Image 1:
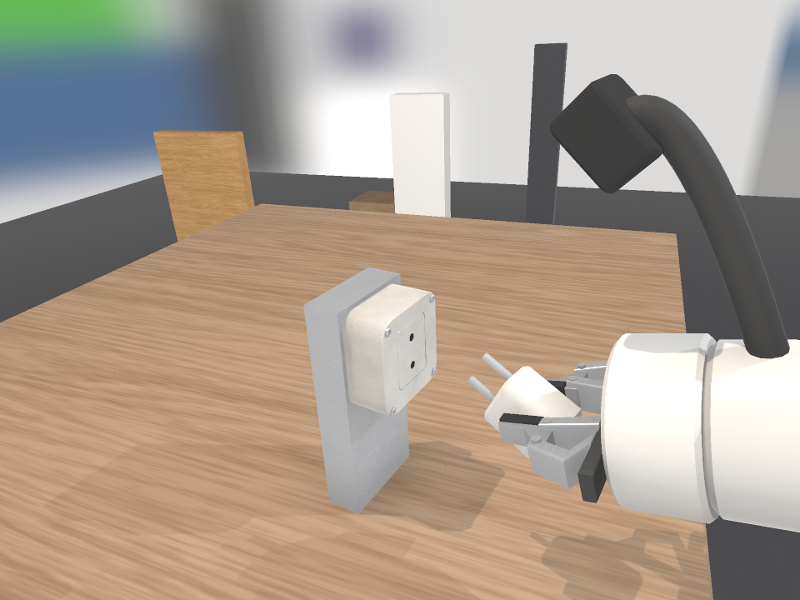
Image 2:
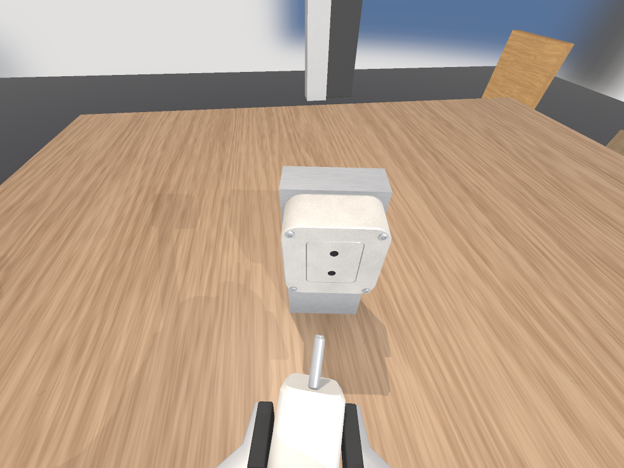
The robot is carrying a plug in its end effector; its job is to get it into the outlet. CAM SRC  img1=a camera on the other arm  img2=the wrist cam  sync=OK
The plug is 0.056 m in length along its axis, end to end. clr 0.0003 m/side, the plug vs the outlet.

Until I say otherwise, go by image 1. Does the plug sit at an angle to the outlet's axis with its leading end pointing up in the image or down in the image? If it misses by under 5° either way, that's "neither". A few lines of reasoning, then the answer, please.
Leading end at (476, 367)
30 mm back along its center line: (520, 404)
If it were straight, that would be at (530, 381)
The difference has a component of 24.8 px down in the image
At about 1.94 px/mm, that's 24.8 / 1.94 = 12.8 mm
Its back end leans asin(12.8 / 30) = 25° that way, so its leading end points up in the image
So: Up
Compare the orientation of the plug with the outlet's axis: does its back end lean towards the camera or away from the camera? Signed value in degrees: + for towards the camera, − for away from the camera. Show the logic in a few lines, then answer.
If it were straight, the plug would be seen about 69° from end-on
It's seen about 79° from end-on
Its back end leans 79 - 69 = 10° away from the camera, so its leading end points towards the camera
So: -10
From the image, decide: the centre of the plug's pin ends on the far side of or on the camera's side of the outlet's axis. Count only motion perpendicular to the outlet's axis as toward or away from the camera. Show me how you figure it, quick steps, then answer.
Image 1: leading end at (476, 367), outlet at (412, 351)
Image 2: leading end at (319, 336), outlet at (332, 263)
Let g be the gap along the axis, d the offset away from image 1's camera, and s the offset downward in image 1
s ≈ -1.3 mm
In image 1 it looks 36.0 mm out along the axis: 0.89 g + 0.46 d = 36.0
In image 2 it looks -7.4 mm across the axis (right is positive): 0.76 d - 0.65 s = -7.4
Solving: g = 46.1 mm, d = -10.8 mm
So: Camera's side
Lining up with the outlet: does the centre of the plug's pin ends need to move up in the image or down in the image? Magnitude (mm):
Down, 1.3 mm
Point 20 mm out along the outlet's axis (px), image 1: (441, 359)
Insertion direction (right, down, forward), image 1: [-0.84, -0.19, 0.50]
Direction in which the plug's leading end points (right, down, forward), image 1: [-0.71, -0.61, 0.36]
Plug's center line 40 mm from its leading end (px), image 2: (305, 441)
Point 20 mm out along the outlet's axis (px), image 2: (334, 293)
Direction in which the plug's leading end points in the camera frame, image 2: [0.15, -0.94, 0.31]
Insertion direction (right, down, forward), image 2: [0.02, -0.72, 0.69]
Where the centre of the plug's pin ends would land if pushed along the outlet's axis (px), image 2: (319, 255)
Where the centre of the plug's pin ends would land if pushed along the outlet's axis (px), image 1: (404, 346)
